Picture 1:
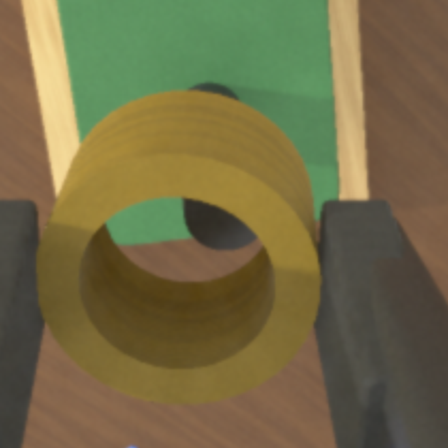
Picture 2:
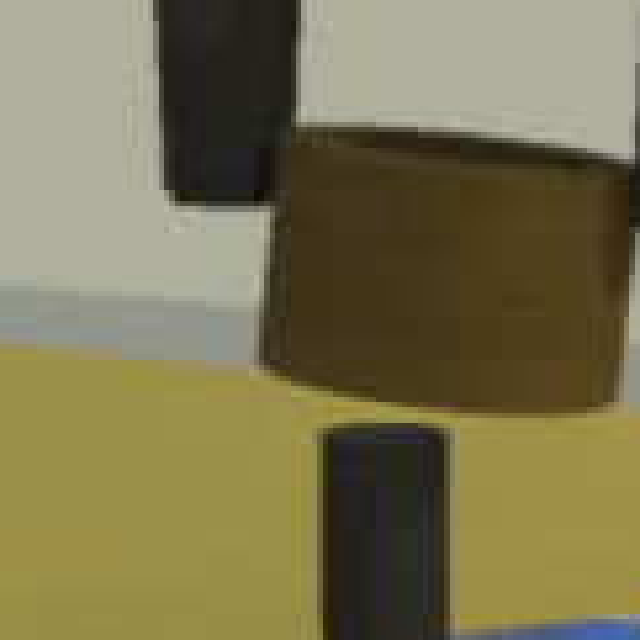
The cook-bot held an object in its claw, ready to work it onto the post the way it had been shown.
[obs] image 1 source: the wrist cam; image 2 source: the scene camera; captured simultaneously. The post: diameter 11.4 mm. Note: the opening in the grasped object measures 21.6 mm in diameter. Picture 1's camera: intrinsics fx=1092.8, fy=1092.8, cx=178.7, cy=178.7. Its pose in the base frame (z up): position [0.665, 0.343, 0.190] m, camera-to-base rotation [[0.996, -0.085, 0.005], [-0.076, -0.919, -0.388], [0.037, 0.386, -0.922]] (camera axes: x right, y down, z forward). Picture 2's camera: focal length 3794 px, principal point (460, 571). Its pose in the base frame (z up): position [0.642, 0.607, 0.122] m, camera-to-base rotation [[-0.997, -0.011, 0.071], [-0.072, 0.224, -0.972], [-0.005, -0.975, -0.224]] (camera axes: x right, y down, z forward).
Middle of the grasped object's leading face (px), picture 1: (188, 207)
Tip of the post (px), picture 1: (226, 212)
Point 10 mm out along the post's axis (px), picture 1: (232, 246)
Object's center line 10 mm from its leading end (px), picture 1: (182, 244)
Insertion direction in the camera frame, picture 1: [-0.04, -0.39, 0.92]
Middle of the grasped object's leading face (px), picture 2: (437, 379)
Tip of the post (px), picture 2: (383, 433)
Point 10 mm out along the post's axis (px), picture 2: (382, 320)
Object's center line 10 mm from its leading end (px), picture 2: (449, 264)
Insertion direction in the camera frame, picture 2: [0.01, 0.97, 0.22]
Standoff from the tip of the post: 5.5 mm
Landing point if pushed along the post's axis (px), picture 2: (438, 442)
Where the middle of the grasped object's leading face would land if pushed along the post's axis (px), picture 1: (186, 189)
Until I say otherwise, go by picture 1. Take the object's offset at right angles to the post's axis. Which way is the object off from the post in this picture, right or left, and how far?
Left, 4.8 mm
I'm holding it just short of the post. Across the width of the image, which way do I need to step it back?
To the right.
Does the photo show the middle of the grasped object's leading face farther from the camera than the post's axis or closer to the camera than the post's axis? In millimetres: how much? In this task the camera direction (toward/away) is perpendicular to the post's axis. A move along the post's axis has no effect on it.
4.1 mm closer
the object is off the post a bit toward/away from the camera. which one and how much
toward, 4.1 mm
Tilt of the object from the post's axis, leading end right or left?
Right
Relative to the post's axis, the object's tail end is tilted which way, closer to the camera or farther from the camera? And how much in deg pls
1° farther
